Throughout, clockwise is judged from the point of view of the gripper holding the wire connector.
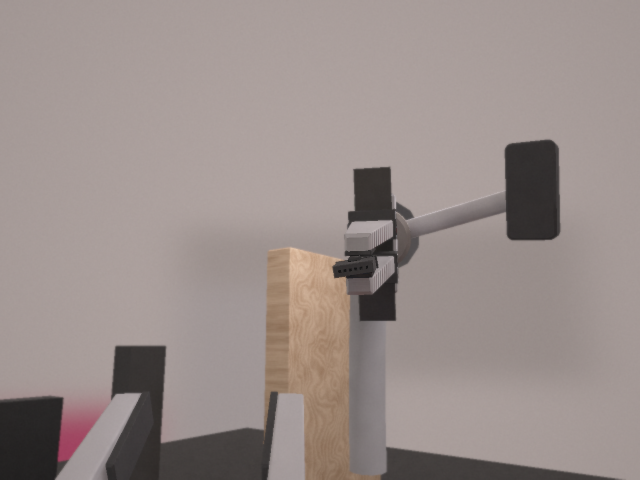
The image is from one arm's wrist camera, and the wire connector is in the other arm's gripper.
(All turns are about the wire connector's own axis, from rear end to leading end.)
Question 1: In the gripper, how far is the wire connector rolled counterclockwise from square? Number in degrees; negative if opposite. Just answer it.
-7.4
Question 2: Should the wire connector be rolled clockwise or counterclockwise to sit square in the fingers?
counterclockwise
